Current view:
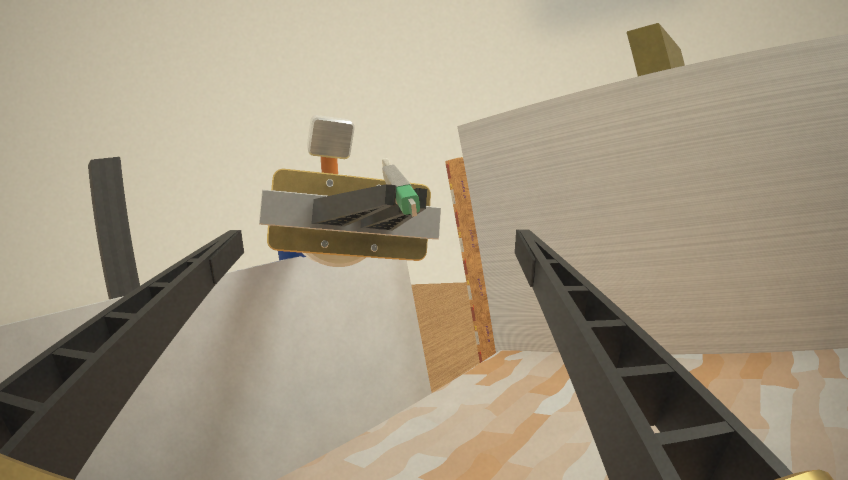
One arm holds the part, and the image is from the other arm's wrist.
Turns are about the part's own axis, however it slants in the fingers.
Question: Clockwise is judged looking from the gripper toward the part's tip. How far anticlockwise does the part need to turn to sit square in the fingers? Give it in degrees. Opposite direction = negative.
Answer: +18
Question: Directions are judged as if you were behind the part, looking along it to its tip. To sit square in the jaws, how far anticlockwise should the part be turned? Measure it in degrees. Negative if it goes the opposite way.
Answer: +18
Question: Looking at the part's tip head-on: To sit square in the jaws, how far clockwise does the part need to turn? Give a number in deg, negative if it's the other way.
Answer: +18
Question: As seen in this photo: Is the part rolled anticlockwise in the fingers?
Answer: Yes
